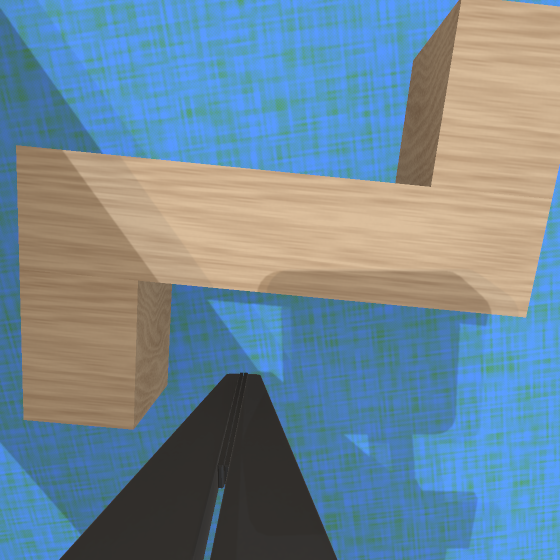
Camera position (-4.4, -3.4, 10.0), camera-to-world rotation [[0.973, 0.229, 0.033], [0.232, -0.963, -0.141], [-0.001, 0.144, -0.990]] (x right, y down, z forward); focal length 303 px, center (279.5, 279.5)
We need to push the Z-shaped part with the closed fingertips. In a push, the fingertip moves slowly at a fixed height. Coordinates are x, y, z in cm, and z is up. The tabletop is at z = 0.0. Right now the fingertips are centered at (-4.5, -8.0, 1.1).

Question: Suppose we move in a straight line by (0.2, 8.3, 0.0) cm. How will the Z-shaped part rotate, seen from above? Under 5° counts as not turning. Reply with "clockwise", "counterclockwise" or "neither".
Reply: neither

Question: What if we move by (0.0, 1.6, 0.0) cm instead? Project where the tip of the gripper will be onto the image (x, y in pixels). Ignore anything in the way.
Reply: (255, 332)
